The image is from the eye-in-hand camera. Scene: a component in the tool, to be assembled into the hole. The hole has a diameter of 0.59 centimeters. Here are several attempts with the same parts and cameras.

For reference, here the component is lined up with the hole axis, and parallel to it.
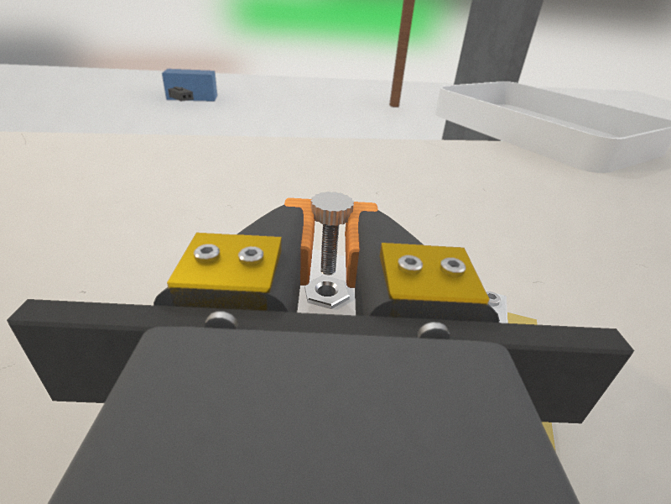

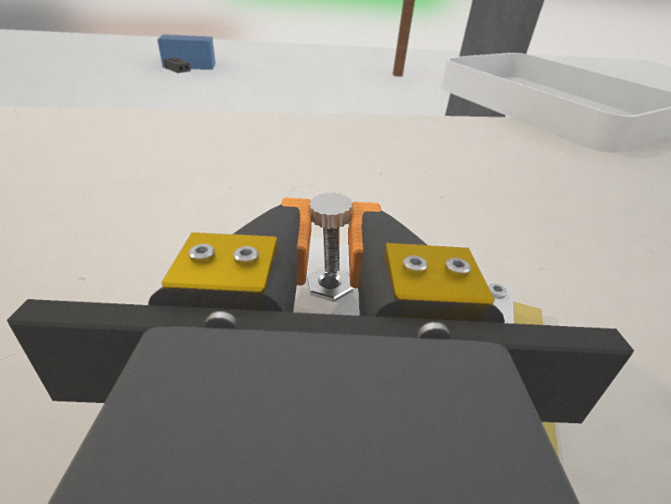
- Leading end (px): [331, 269]
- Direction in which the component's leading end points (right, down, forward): [0.01, 0.78, 0.62]
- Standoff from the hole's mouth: 3.0 mm

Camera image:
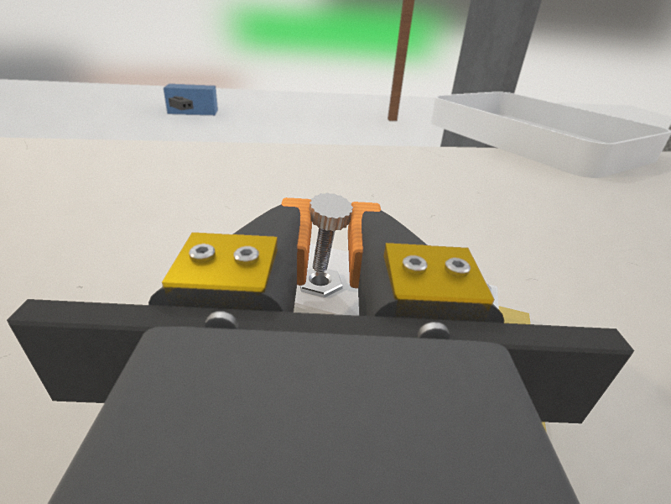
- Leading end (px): [319, 267]
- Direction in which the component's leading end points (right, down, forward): [-0.16, 0.74, 0.65]
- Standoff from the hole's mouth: 5.3 mm

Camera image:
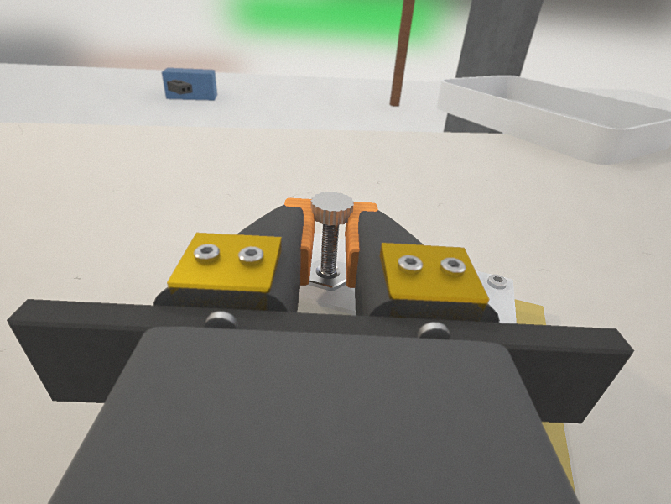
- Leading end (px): [328, 270]
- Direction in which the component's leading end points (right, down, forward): [-0.06, 0.83, 0.56]
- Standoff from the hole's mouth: 0.1 mm
